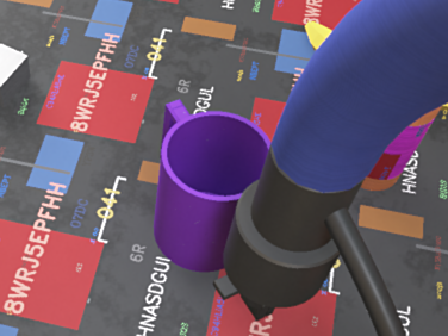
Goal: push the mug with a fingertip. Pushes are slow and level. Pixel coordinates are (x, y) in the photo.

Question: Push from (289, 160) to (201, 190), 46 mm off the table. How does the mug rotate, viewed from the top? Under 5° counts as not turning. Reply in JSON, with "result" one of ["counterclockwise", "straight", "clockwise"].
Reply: {"result": "straight"}
